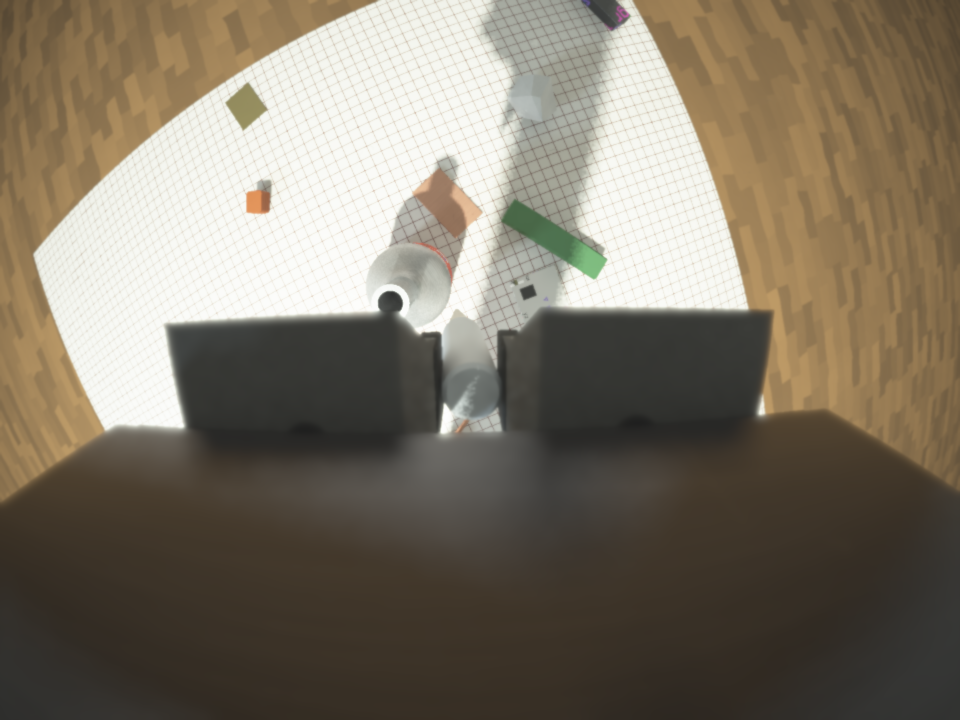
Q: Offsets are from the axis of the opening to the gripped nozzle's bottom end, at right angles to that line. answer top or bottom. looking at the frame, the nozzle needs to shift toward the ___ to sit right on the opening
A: bottom
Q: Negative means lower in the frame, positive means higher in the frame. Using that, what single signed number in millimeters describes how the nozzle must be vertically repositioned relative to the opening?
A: -2.4 mm
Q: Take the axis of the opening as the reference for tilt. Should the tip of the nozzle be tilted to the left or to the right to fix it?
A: The tip should be tilted to the right.
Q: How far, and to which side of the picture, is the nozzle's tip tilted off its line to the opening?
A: 2° to the left
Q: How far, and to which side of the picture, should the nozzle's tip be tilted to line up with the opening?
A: 2° to the right
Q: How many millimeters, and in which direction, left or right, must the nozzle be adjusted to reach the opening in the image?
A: 37.3 mm, left
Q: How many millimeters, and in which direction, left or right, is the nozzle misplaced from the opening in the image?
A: 37.3 mm, right
